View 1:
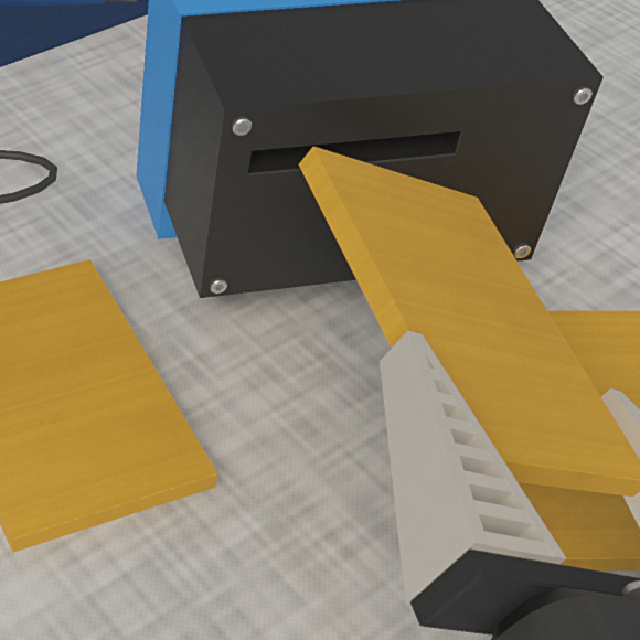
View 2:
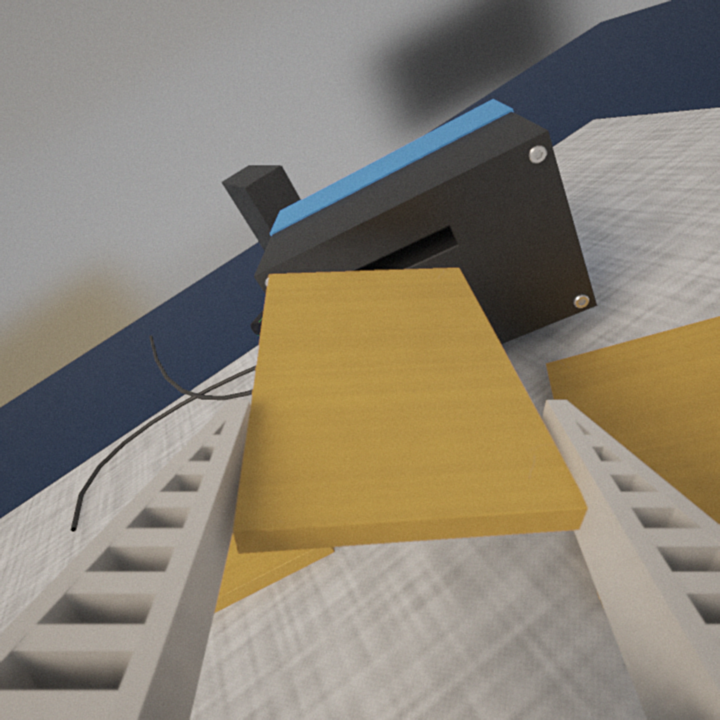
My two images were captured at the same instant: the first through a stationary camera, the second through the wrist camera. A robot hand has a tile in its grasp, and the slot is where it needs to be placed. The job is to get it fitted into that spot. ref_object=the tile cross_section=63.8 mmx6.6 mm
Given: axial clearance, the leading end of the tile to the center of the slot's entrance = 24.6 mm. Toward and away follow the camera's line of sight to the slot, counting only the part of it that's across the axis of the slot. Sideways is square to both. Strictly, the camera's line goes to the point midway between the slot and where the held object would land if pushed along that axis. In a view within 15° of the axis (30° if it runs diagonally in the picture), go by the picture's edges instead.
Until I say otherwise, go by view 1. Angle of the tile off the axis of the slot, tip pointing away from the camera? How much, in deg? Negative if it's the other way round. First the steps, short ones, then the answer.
Tip at [391, 181]
50 mm back along its center line: [468, 316]
If it were straight, that would be at [463, 305]
The difference has a component of 11.8 px farther from the camera
At about 2.42 px/mm, that's 11.8 / 2.42 = 4.9 mm
Its tail end leans asin(4.9 / 50) = 6° that way, so its tip points closer to the camera
Final answer: -6
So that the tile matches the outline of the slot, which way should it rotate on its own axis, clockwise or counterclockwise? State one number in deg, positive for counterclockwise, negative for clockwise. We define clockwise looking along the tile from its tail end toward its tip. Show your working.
Across its tip, its midline runs from [384, 189] to [399, 172]
Matched to the slot, that would run from [389, 190] to [394, 172]
So it's rolled about 27° clockwise
Final answer: 27
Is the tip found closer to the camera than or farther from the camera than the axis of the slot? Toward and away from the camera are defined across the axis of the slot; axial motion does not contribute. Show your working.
View 1: tip at [391, 181], slot at [356, 153]
View 2: tip at [365, 279], slot at [375, 272]
Let g be the gap along the axis, d the offset away from view 1's camera, and s the offset to the right in view 1
s ≈ 4.7 mm
In view 1 it looks 11.7 mm out along the axis: 0.69 g + 0.72 d - 0.01 s = 11.7
In view 2 it looks -3.6 mm across the axis (right is positive): 0.83 d + 0.56 s = -3.6
Solving: g = 24.9 mm, d = -7.5 mm
Final answer: Closer
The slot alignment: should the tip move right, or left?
Left
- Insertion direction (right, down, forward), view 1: [-0.21, -0.72, 0.67]
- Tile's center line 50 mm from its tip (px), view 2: [382, 367]
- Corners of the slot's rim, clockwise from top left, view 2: [296, 298], [450, 225], [458, 244], [307, 314]
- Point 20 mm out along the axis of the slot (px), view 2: [376, 294]
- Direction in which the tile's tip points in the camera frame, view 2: [-0.08, -0.58, 0.81]
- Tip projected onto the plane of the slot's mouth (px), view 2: [364, 253]
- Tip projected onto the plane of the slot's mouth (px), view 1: [361, 128]
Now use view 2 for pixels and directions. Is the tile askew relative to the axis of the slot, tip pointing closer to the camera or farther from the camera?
Closer
